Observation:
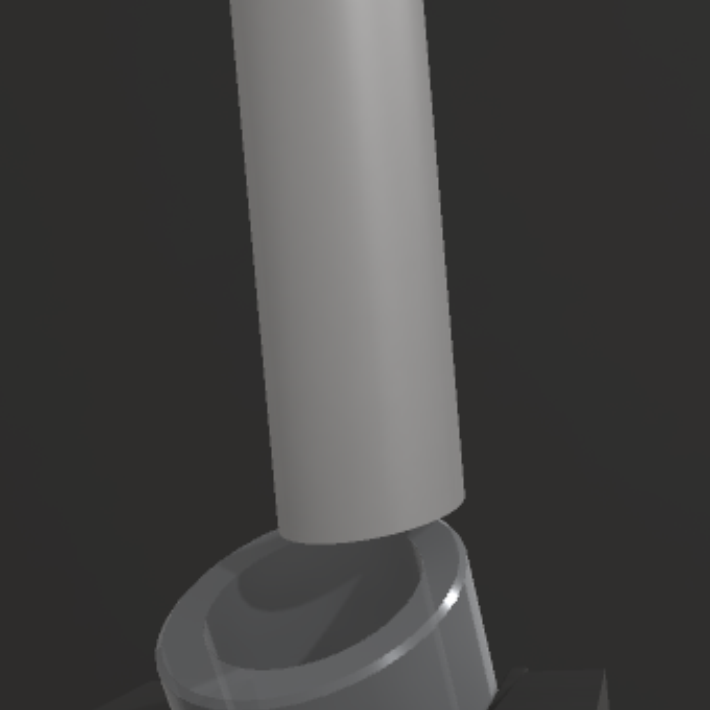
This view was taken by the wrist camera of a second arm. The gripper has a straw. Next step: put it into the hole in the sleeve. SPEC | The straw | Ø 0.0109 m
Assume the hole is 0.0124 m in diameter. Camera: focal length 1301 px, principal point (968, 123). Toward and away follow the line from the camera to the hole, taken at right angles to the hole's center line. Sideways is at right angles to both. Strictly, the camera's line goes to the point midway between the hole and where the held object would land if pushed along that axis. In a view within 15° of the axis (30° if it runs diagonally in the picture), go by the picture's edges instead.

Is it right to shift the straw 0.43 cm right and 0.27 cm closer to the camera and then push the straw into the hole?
Not yet. That move goes the wrong way. Swing the straw's rear end 9° left and 17° closer to the camera, pivoting on its leading end. Shift the straw 0.43 cm left and 0.27 cm closer to the camera. Then slide it straight in.
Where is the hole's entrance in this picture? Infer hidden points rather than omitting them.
(316, 593)
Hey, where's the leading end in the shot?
(374, 511)
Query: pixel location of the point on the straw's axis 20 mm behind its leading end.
(347, 203)
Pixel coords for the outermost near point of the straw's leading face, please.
(387, 535)
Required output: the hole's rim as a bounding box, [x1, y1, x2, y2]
[204, 527, 422, 669]
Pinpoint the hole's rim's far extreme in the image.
(303, 538)
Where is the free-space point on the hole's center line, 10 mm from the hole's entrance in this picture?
(278, 460)
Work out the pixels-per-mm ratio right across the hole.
18.7
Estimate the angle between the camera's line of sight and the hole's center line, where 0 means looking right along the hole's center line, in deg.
54
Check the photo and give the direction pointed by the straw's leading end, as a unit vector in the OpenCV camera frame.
[0.06, 1.00, 0.06]
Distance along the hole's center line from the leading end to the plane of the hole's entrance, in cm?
0.25 cm
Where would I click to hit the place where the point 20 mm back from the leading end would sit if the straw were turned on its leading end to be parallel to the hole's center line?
(303, 234)
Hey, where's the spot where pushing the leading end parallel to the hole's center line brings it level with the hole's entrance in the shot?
(382, 542)
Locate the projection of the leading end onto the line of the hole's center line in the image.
(307, 561)
